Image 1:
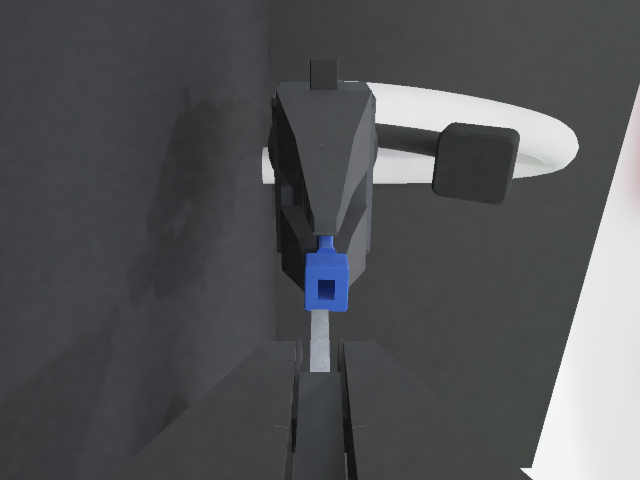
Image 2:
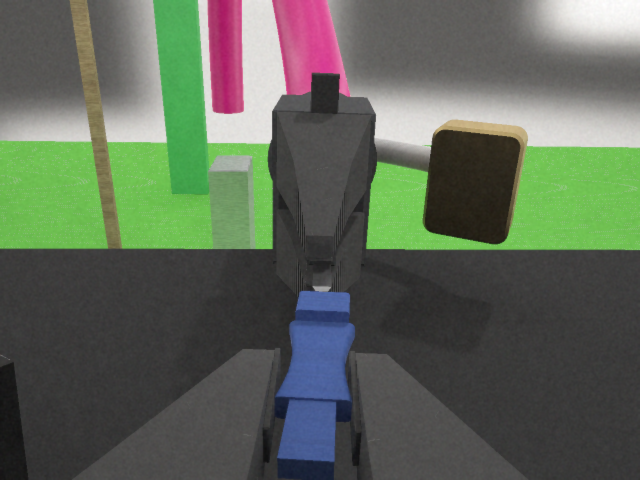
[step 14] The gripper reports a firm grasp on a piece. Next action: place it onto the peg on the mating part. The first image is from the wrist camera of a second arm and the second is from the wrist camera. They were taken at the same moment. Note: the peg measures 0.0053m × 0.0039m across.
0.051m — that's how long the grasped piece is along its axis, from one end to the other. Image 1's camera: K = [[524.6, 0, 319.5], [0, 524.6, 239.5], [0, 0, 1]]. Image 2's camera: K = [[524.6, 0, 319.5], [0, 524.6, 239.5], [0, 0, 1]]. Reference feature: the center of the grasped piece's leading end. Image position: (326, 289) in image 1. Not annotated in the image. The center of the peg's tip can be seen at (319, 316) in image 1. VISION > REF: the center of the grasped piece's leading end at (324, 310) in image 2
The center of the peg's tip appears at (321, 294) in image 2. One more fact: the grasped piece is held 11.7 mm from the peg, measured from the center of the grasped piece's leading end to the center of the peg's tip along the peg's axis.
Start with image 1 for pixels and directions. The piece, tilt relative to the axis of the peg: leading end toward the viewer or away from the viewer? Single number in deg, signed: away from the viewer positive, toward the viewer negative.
-3

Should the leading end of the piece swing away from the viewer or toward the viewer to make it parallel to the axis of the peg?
away

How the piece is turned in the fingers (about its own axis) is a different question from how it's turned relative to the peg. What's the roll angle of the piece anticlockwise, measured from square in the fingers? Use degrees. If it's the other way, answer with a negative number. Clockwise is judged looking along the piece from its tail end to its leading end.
+1

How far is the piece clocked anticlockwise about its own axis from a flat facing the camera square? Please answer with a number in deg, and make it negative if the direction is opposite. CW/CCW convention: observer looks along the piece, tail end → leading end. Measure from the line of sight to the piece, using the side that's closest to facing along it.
+3

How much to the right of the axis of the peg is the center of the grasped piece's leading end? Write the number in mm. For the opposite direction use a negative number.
+1.7

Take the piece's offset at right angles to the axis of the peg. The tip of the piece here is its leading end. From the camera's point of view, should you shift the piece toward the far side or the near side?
The far side

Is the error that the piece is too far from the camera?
No

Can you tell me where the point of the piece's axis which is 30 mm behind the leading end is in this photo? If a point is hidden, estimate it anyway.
(325, 247)

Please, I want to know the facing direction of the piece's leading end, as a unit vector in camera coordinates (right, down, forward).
[0.00, 0.35, -0.94]

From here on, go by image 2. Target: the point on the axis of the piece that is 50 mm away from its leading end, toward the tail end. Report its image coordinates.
(306, 463)

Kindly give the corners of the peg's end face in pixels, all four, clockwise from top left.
(315, 291), (327, 291), (327, 297), (315, 297)

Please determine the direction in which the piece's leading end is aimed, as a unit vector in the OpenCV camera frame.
[0.07, -0.39, 0.92]

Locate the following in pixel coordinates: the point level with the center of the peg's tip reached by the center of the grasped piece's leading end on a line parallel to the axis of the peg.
(324, 289)

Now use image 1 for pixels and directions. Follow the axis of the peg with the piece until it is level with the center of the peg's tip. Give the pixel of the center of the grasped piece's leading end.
(326, 313)

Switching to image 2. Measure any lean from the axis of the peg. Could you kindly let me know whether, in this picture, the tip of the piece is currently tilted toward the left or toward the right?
The tip is tilted toward the right.

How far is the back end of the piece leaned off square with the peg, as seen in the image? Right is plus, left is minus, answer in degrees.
-3°
